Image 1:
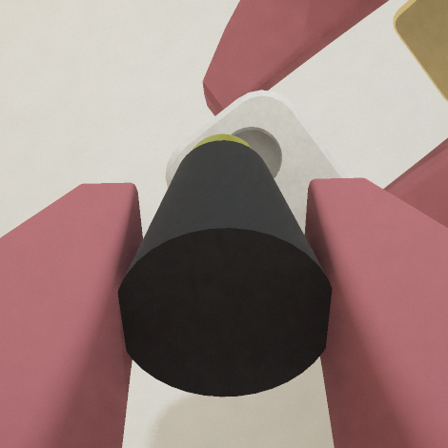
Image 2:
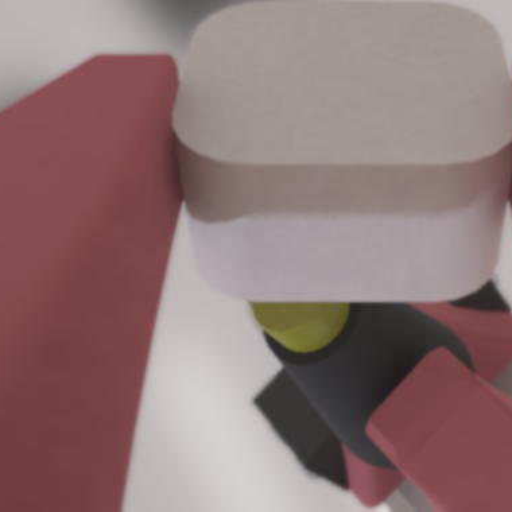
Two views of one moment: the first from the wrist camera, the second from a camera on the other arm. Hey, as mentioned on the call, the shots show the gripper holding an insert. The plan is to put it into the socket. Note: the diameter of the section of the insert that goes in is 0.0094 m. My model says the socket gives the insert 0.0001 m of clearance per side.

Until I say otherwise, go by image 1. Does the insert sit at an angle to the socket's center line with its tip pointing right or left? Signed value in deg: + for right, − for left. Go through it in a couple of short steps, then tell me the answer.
Tip at (222, 164)
30 mm back along its center line: (225, 307)
If it were straight, that would be at (204, 153)
The difference has a component of 18.1 px right
At about 10.81 px/mm, that's 18.1 / 10.81 = 1.7 mm
Its back end leans asin(1.7 / 30) = 3° that way, so its tip points left
=> -3
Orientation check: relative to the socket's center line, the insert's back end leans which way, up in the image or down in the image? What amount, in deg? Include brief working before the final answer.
Tip at (222, 164)
30 mm back along its center line: (225, 307)
If it were straight, that would be at (204, 153)
The difference has a component of 157.2 px down in the image
At about 10.81 px/mm, that's 157.2 / 10.81 = 14.5 mm
Its back end leans asin(14.5 / 30) = 29° that way, so its tip points up in the image
=> down, 29°
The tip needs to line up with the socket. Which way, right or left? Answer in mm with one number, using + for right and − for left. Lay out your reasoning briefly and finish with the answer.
Tip at (222, 164), socket at (251, 158)
Gap along the axis ≈ 13.3 mm
Pushed straight in, it lands at (226, 167)
Its miss has a component of 24.3 px left
Scale that way ≈ 6.42 px/mm
Offset = 24.3 / 6.42 = 3.8 mm
=> 3.8
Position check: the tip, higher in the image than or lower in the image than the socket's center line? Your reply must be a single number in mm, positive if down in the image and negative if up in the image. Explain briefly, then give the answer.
Tip at (222, 164), socket at (251, 158)
Gap along the axis ≈ 13.3 mm
Pushed straight in, it lands at (226, 167)
Its miss has a component of 9.2 px down in the image
Scale that way ≈ 6.49 px/mm
Offset = 9.2 / 6.49 = 1.4 mm
=> 1.4
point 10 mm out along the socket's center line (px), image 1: (250, 155)
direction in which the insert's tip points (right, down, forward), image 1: [0.00, -0.58, 0.81]
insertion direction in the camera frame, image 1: [0.06, -0.12, 0.99]
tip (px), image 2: (287, 291)
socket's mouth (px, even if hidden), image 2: (292, 225)
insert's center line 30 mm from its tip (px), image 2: (394, 383)
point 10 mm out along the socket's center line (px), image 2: (296, 298)
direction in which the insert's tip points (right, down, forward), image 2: [-0.42, -0.52, -0.74]
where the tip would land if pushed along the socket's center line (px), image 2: (282, 198)
